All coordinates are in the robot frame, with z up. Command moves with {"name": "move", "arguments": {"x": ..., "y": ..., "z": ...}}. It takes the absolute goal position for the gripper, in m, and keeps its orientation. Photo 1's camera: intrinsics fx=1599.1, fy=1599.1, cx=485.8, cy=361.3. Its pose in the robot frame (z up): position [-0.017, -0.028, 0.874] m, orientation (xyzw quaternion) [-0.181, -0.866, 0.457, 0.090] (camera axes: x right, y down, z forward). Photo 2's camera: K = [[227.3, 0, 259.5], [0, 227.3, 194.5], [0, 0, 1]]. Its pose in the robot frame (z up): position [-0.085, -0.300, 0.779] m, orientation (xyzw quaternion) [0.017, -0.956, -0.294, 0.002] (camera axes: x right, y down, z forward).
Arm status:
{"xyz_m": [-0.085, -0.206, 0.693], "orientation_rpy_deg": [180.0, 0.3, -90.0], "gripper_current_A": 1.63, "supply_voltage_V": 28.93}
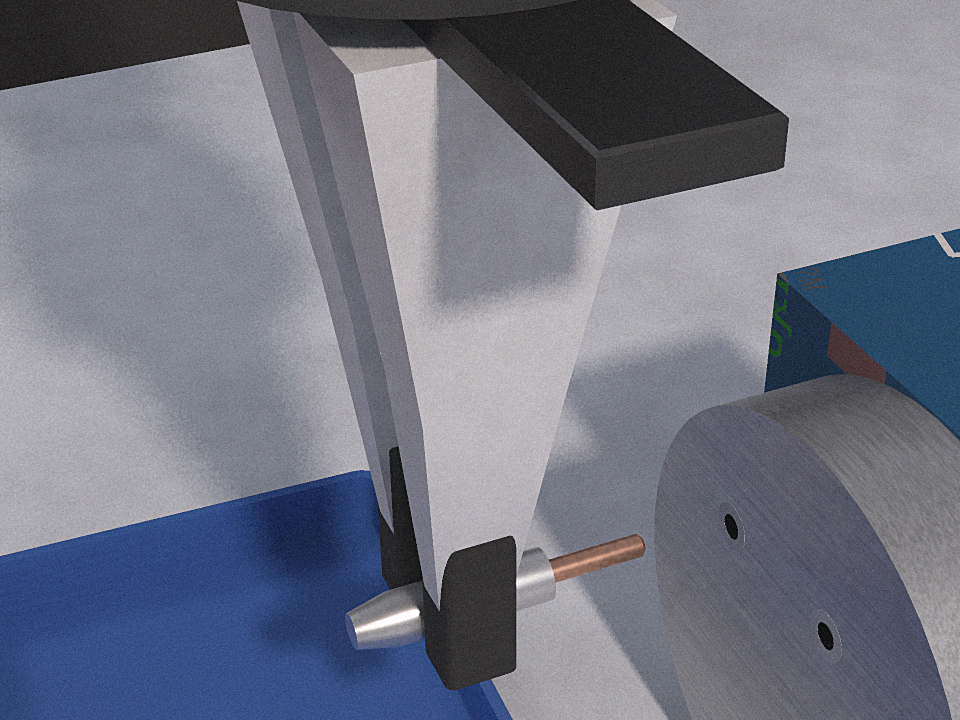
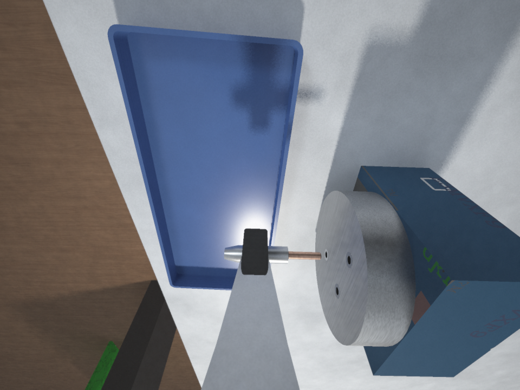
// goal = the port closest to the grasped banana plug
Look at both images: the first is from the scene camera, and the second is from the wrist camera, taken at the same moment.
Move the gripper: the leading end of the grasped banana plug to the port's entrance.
{"name": "move", "arguments": {"x": -0.101, "y": -0.204, "z": 0.693}}
